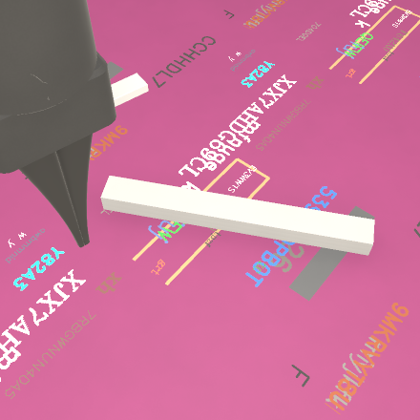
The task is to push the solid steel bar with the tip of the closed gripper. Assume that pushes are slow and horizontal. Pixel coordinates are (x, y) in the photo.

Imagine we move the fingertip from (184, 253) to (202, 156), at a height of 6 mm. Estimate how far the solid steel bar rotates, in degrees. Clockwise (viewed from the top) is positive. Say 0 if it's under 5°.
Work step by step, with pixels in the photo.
In the photo, it goes mostly up.
The center of mass is at (235, 214).
The push's line passes left of the center of mass.
Pushing up, left of the center of mass, turns it clockwise.
Answer: 34
